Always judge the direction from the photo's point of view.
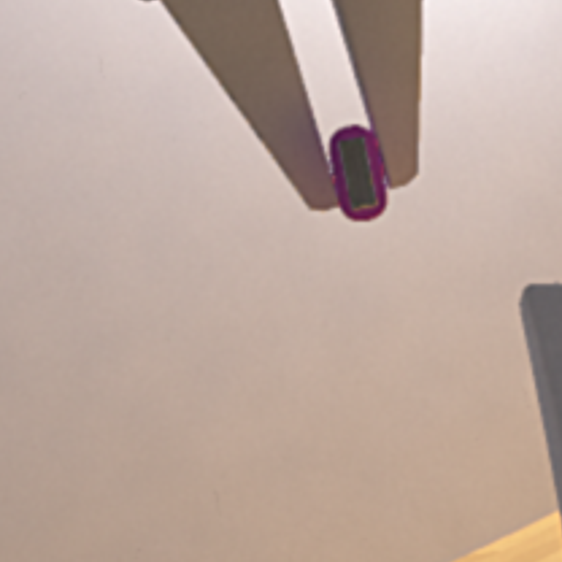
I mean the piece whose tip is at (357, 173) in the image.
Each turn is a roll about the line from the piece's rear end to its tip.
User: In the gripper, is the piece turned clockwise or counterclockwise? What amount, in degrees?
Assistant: 6° clockwise
